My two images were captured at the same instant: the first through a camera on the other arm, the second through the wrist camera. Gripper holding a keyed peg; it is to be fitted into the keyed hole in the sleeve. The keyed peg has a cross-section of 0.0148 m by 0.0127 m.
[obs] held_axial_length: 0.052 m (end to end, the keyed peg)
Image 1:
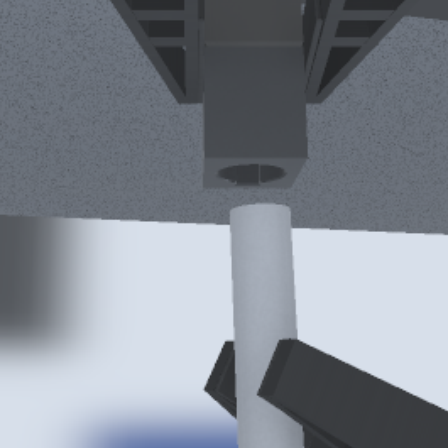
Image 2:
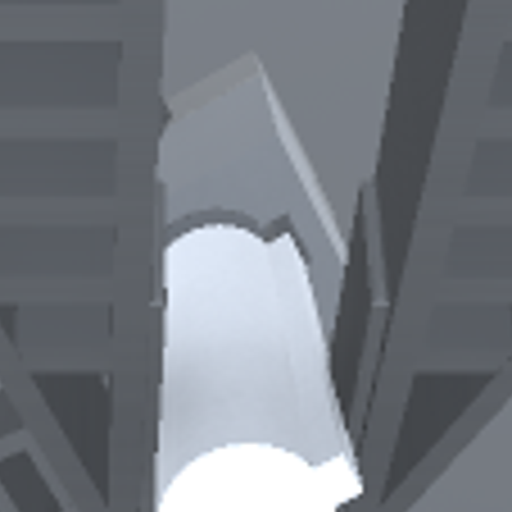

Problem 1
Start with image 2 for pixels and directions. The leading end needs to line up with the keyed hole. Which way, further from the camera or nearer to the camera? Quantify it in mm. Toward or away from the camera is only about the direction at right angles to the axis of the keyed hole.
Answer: Further, 2.0 mm
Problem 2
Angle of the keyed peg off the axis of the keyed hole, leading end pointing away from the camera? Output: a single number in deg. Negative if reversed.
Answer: 1
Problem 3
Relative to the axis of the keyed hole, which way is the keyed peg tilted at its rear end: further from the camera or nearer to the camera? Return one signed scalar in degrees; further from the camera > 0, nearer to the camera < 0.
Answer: -1
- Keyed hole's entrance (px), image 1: (250, 174)
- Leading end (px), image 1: (259, 210)
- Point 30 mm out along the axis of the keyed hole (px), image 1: (253, 317)
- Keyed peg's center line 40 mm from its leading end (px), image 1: (269, 409)
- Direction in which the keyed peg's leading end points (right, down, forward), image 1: [-0.02, -0.97, 0.24]
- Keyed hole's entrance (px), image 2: (213, 285)
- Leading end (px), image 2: (217, 291)
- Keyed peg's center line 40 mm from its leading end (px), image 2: (237, 459)
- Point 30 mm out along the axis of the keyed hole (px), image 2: (230, 403)
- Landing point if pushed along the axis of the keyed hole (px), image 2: (213, 265)
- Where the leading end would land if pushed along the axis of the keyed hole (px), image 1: (258, 175)
